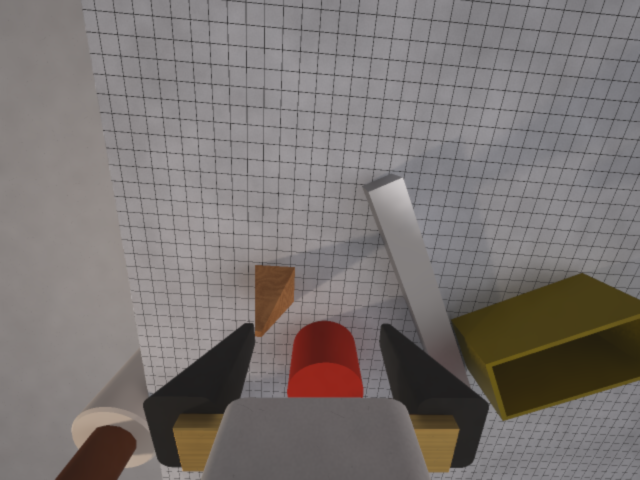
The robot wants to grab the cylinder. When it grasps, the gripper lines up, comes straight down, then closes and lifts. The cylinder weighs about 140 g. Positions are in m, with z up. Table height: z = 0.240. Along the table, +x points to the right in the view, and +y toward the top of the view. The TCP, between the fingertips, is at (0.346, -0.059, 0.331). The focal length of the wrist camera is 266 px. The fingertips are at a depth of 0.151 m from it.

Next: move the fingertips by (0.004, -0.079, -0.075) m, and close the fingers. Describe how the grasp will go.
It's held firmly, and lifts cleanly.
